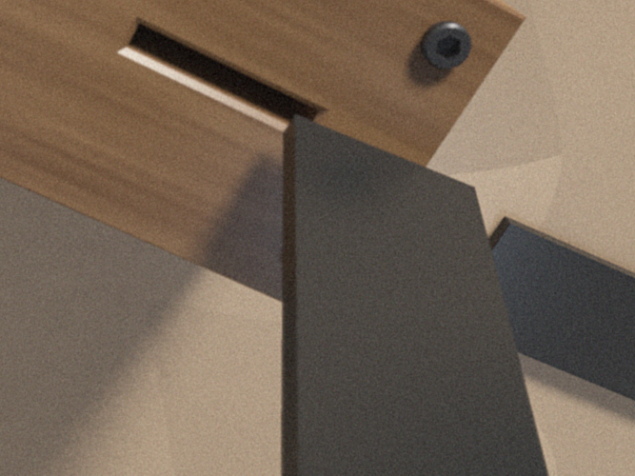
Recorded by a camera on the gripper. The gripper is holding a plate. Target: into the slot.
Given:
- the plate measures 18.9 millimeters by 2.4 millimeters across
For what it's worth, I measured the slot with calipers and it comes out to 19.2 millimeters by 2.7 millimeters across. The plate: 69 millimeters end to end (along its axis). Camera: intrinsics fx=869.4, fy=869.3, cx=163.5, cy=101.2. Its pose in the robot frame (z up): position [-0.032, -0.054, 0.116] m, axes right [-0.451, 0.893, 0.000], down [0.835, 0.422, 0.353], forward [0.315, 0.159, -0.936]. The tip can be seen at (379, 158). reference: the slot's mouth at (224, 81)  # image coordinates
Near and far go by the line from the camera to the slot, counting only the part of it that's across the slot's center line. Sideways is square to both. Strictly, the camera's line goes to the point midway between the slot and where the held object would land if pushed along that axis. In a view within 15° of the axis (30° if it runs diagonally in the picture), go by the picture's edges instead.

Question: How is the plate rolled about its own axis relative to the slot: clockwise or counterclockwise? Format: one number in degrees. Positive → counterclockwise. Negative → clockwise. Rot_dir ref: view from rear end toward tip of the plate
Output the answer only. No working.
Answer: +4
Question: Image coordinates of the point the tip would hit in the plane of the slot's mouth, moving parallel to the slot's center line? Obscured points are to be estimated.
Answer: (373, 148)
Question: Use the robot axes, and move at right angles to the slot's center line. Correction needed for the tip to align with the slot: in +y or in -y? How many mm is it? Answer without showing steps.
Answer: -y, 16.1 mm
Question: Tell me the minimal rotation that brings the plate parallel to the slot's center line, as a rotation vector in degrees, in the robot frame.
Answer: [1, -17, 0]
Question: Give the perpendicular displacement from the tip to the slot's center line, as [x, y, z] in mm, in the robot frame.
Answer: [0.4, -16.1, 0.0]
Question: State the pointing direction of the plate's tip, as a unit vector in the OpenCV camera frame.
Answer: [0.11, -0.59, 0.80]
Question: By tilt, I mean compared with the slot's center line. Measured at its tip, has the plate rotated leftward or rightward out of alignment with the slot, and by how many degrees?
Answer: Rightward, 12°
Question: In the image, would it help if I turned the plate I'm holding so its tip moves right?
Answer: No
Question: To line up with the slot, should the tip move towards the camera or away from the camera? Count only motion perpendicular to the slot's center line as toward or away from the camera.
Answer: towards
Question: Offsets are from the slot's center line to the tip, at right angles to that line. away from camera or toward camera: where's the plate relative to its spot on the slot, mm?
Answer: away from camera, 12.0 mm
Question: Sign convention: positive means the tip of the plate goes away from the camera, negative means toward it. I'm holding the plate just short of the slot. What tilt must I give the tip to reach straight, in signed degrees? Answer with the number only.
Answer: 12
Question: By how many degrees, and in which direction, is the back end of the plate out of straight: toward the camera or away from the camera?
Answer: 12°, away from the camera
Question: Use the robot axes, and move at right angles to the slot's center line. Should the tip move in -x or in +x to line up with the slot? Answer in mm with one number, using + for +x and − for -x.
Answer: +0.4
